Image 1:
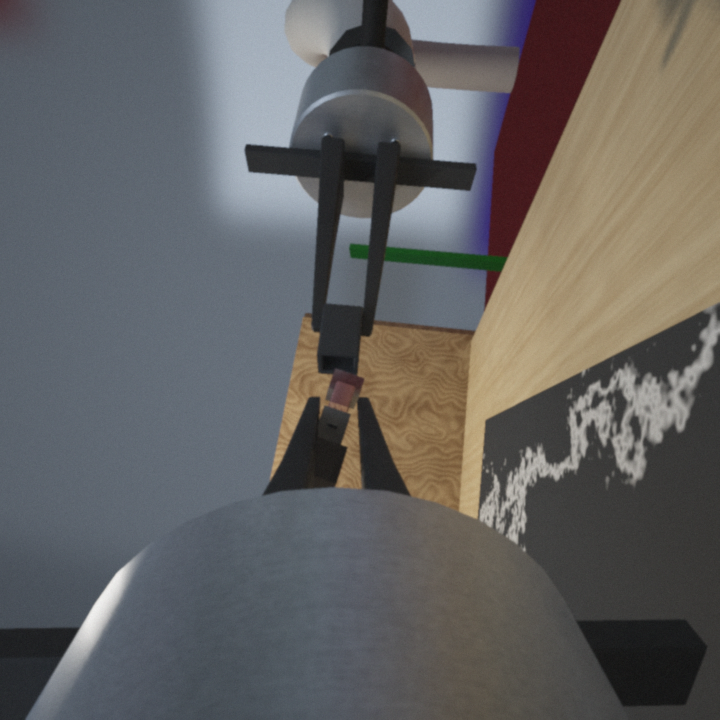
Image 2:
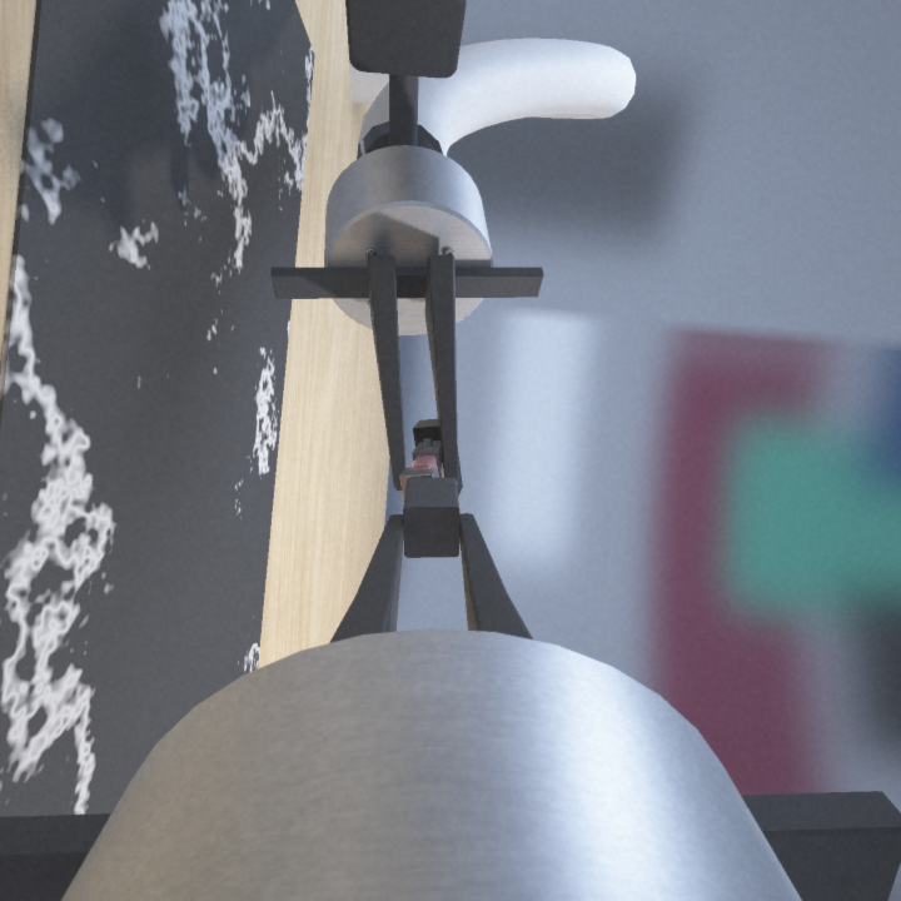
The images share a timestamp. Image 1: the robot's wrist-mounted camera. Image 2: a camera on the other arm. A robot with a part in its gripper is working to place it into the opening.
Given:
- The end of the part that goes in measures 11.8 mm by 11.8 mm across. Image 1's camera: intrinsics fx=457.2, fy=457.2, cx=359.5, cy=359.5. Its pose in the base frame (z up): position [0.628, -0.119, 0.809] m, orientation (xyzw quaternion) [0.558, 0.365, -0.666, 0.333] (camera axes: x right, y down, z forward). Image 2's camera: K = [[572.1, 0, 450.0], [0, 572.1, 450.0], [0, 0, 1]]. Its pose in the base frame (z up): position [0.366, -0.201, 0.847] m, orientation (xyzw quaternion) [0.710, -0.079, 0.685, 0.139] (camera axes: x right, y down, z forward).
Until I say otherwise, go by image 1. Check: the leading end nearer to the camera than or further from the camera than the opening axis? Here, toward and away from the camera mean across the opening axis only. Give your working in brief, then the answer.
Image 1: leading end at x=347, y=379, opening at x=337, y=365
Image 2: leading end at x=418, y=491, opening at x=431, y=500
Let g be the gap along the axis, d the offset away from image 1's camera, and s the offset to the right in image 1
s ≈ 4.5 mm
In image 1 it looks 5.0 mm out along the axis: 0.87 g + 0.49 d - 0.01 s = 5.0
In image 2 it looks 3.0 mm out along the axis: 0.39 g - 0.92 d - 0.04 s = 3.0
Solving: g = 6.3 mm, d = -0.8 mm
So: Nearer
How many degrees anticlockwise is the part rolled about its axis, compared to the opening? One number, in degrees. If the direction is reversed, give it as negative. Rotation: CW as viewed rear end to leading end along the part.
-8
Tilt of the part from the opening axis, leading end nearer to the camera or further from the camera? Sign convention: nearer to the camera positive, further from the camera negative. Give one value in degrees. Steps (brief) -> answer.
If it were straight, the part would be seen about 62° from end-on
It's seen about 64° from end-on
Its rear end leans 64 - 62 = 2° further from the camera, so its leading end points nearer to the camera
So: 2
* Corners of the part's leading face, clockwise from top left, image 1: x=335, y=368, x=364, y=378, x=359, y=389, x=332, y=380
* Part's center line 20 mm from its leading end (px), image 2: x=430, y=472
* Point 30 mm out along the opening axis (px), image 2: x=431, y=469
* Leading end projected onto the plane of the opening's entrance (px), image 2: x=417, y=498
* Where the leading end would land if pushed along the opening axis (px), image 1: x=349, y=365
